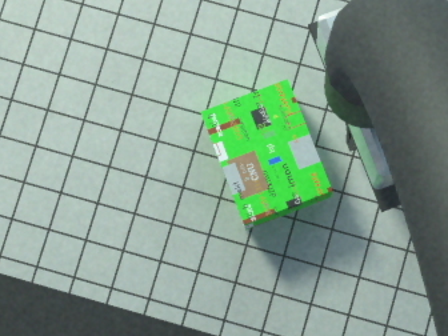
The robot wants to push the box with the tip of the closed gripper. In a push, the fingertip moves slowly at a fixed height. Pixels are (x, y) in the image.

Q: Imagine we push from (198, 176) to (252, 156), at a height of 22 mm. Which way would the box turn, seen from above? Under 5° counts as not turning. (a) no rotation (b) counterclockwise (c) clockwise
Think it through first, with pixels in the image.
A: In the image, it goes mostly right.
The center of mass is at (266, 154).
The push's line passes through the center of mass.
Pushing right, through the center of mass, slides it with almost no turn.
Answer: a
